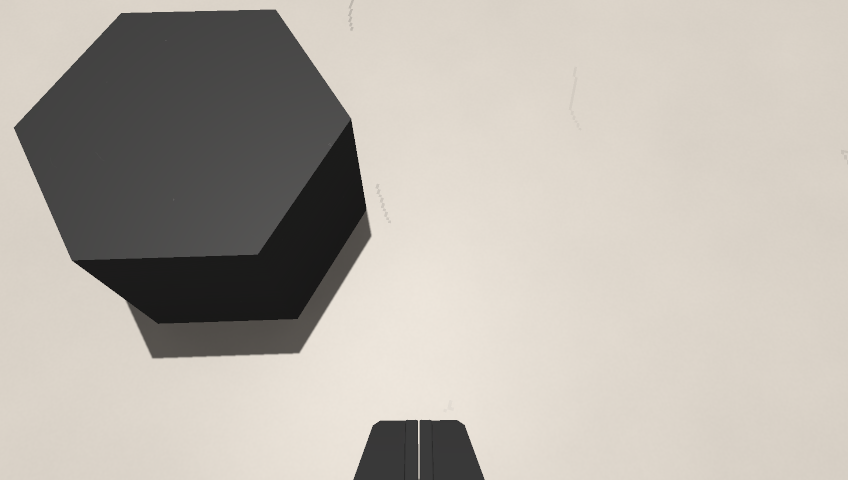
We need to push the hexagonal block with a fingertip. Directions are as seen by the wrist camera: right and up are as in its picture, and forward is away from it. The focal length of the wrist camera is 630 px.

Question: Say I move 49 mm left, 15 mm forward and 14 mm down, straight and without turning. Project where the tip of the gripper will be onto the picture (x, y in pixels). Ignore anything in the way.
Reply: (182, 475)

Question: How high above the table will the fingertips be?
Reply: 15 mm

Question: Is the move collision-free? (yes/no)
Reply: yes

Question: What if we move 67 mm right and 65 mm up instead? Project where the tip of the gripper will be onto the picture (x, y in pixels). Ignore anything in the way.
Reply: (782, 76)

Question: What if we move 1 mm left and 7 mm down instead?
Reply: (414, 467)

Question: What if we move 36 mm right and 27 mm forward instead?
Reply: (578, 394)
